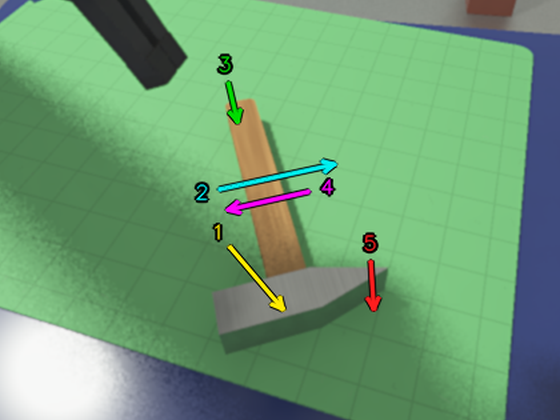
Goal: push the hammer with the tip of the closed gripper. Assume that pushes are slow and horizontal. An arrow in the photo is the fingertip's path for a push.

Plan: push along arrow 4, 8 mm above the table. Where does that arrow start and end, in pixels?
From [308, 191] to [228, 209]

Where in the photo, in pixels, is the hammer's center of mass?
[285, 291]

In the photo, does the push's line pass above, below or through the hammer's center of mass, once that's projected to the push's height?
Above it

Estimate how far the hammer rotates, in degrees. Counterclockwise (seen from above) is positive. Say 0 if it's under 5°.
34
